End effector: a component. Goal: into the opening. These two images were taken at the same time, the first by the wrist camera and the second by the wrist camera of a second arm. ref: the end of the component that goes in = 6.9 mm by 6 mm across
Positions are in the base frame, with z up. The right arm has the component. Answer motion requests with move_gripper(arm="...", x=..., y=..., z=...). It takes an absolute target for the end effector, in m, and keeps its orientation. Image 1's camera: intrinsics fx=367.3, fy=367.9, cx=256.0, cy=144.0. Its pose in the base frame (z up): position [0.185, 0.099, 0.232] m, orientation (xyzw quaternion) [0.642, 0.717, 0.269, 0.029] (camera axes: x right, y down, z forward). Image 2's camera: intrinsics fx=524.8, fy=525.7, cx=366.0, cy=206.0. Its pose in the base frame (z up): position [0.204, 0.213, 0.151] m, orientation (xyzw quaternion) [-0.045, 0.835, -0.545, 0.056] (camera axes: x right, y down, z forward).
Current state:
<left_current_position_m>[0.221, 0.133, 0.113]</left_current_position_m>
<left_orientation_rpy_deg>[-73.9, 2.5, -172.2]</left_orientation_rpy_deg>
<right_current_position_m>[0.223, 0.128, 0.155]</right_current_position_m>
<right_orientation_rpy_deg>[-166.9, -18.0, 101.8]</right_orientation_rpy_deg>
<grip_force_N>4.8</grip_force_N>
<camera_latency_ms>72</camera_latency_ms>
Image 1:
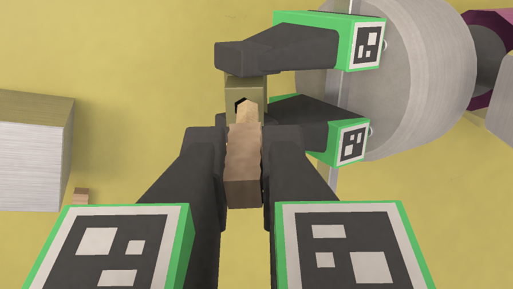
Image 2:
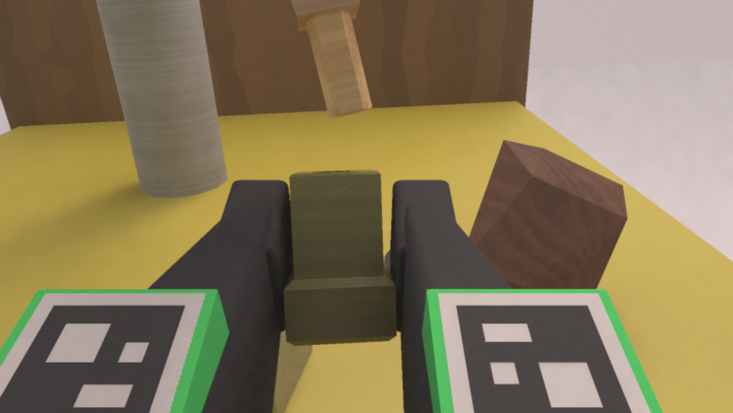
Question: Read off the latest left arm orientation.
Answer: [-73.9, 2.5, -172.2]
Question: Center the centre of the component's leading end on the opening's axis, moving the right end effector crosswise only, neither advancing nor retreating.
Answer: move_gripper(arm="right", x=0.226, y=0.127, z=0.155)
